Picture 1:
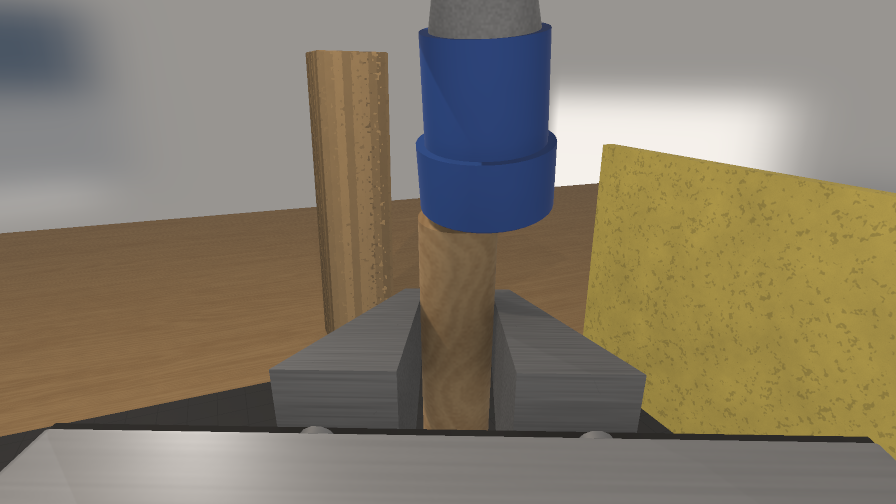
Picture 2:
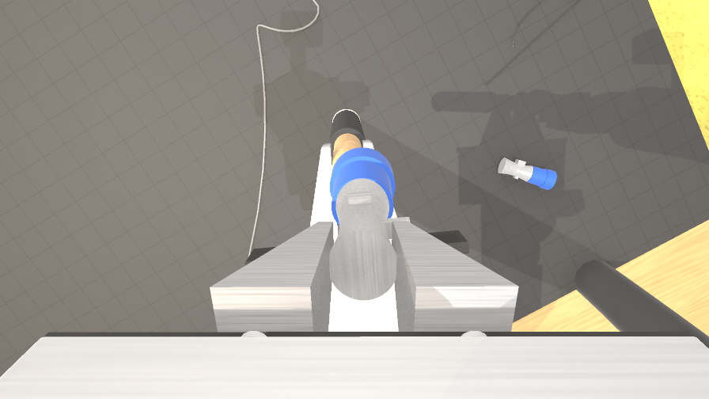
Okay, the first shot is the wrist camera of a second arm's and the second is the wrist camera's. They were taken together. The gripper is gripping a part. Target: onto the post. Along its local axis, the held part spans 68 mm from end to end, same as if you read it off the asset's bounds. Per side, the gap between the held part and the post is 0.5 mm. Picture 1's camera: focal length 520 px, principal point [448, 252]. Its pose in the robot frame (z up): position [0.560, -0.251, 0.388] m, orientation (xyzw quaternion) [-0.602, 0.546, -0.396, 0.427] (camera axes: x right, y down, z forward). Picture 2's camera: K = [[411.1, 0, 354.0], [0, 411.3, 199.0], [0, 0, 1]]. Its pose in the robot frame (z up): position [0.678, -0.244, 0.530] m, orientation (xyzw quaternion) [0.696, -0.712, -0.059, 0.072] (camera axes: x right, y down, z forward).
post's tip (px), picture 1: [458, 216]
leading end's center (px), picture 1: [486, 202]
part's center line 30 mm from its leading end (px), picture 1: [484, 31]
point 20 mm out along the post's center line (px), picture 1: [459, 109]
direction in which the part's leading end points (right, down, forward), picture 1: [0.05, 0.86, 0.51]
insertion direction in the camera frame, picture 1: [0.00, 0.89, 0.45]
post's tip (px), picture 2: [349, 178]
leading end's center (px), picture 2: [362, 176]
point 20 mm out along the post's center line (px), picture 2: [350, 193]
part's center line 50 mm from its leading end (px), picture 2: [362, 234]
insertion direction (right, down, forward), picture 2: [-0.03, -0.32, 0.95]
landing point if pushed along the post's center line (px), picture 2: [362, 175]
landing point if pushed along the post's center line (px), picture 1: [485, 215]
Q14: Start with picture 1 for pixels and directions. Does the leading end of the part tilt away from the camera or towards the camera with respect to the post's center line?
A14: away
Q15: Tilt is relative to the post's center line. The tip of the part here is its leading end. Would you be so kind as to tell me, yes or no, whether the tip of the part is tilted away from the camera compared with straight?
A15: Yes
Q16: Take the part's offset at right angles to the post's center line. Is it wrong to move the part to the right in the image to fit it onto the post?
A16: Yes
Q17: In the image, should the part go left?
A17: Yes
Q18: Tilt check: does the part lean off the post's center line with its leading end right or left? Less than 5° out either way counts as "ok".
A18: ok
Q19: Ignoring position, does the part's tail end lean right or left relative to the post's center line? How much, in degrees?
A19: left, 3°
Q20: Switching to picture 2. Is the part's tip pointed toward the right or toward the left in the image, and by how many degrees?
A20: Toward the right, 3°
